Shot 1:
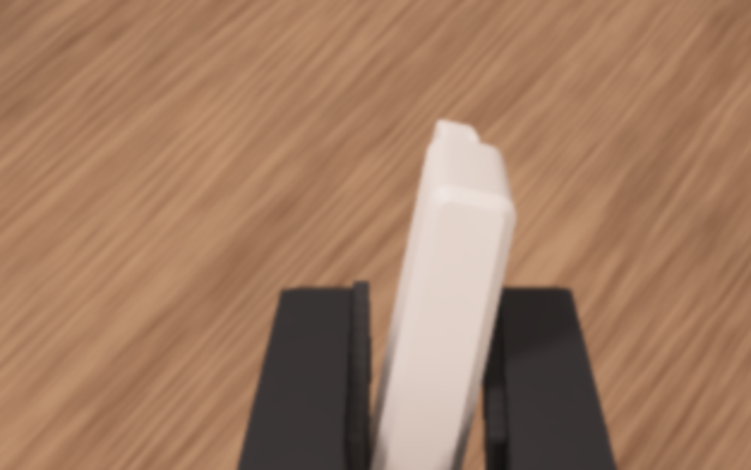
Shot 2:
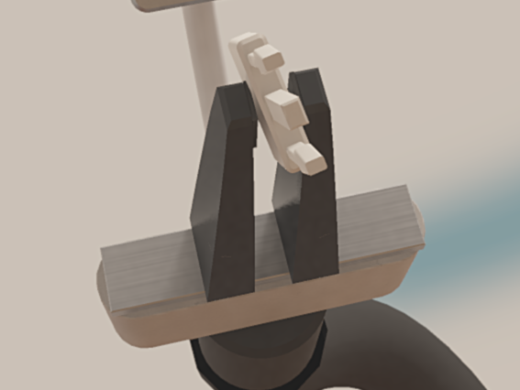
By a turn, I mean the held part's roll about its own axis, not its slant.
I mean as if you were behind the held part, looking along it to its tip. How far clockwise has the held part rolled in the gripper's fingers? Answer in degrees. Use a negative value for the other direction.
12
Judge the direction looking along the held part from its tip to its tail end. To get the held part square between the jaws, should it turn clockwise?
yes
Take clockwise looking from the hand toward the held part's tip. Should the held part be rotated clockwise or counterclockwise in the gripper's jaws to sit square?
counterclockwise
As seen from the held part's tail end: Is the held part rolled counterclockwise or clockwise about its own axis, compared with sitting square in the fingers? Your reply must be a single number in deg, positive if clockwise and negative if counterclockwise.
12
